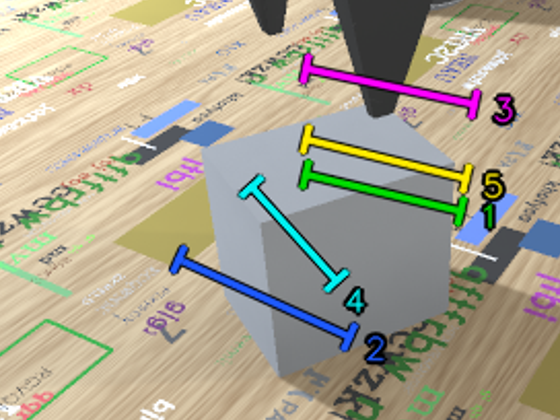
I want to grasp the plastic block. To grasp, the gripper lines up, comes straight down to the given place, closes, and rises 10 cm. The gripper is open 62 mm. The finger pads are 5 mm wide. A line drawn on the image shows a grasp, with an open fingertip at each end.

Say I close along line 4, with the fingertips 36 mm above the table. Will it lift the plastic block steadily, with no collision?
Yes.
